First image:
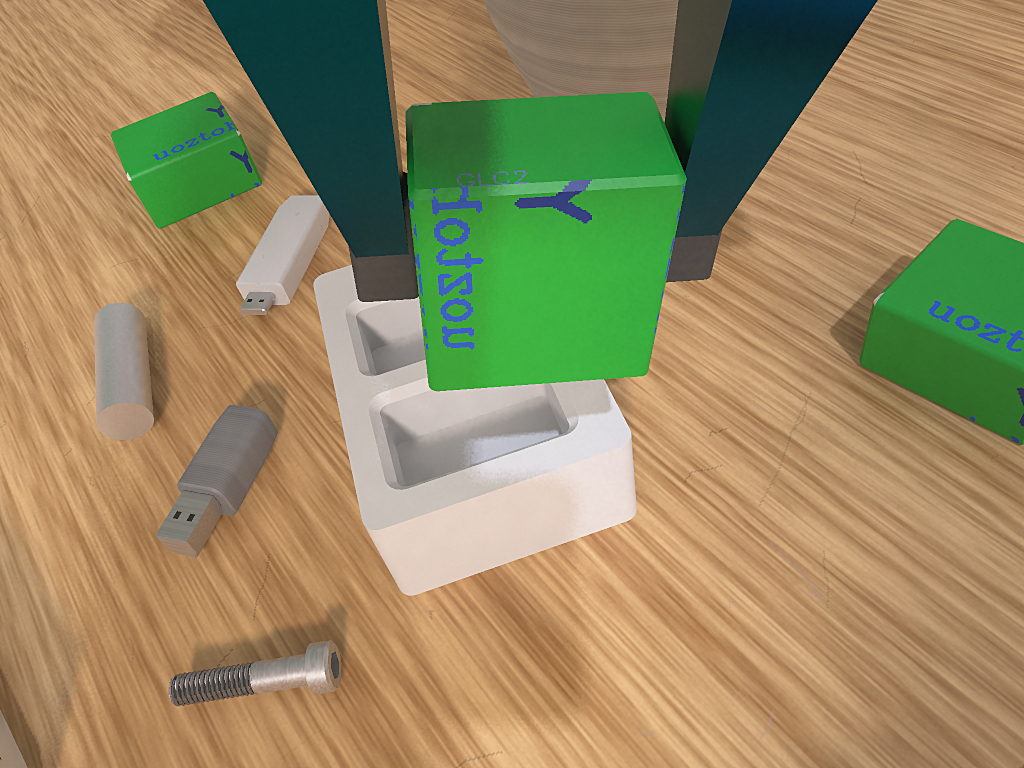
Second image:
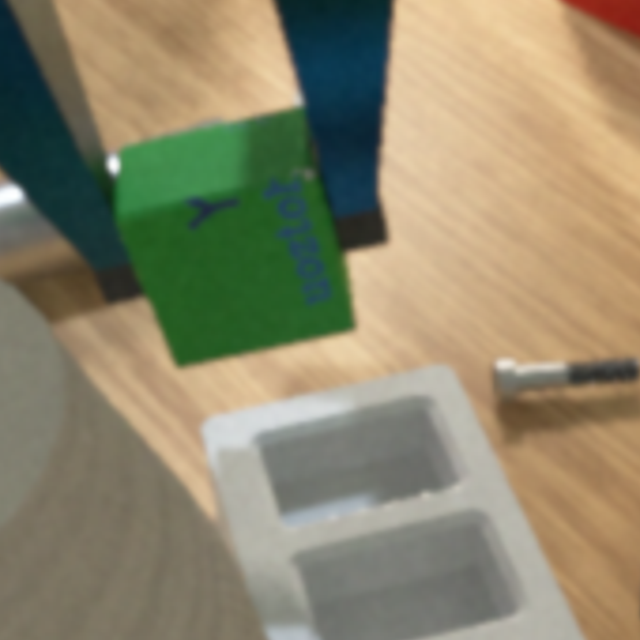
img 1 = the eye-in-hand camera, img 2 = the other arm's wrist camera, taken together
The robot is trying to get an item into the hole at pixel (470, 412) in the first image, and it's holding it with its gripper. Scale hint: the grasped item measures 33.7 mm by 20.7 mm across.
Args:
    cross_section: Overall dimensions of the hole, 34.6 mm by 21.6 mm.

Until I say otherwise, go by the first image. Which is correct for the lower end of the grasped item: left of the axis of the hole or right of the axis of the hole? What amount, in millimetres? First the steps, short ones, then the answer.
Leading end at [532, 338], hole at [470, 412]
Gap along the axis ≈ 28.9 mm
Pushed straight in, it lands at [553, 445]
Its miss has a component of 72.3 px right
Scale that way ≈ 5.23 px/mm
Offset = 72.3 / 5.23 = 13.8 mm
So: right, 13.8 mm
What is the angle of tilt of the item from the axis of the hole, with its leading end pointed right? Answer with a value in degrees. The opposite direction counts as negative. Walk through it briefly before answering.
Leading end at [532, 338]
30 mm back along its center line: [538, 181]
If it were straight, that would be at [501, 183]
The difference has a component of 35.5 px right
At about 7.53 px/mm, that's 35.5 / 7.53 = 4.7 mm
Its top leans asin(4.7 / 30) = 9° that way, so its leading end points left
So: -9
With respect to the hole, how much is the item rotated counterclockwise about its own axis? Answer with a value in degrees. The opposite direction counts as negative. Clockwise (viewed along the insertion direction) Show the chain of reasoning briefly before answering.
Across its leading end, its midline runs from [432, 345] to [630, 331]
Matched to the hole, that would run from [435, 359] to [624, 318]
So it's rolled about 11° clockwise
So: -11
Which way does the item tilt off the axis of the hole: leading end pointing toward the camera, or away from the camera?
away
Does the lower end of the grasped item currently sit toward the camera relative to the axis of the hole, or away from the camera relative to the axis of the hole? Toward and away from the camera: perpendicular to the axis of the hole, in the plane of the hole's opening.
toward
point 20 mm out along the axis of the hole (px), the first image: [448, 343]
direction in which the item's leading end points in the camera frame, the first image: [0.00, 0.65, 0.76]
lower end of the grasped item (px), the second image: [263, 315]
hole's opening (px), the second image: [357, 459]
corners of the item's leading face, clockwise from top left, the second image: [179, 300], [344, 264], [353, 332], [180, 369]
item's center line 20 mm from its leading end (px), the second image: [236, 233]
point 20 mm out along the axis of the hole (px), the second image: [353, 386]
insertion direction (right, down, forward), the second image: [0.09, 0.72, 0.69]
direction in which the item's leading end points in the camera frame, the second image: [0.25, 0.71, 0.66]
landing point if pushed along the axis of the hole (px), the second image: [275, 422]
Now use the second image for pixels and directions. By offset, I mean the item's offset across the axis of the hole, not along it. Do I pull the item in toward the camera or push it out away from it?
Pull it in toward the camera, 11.2 mm.
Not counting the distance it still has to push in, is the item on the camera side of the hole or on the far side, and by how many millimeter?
On the far side, 11.2 mm.
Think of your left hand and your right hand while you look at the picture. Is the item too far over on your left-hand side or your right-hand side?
It's too far over on the left-hand side.
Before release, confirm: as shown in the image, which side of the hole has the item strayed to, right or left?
Left
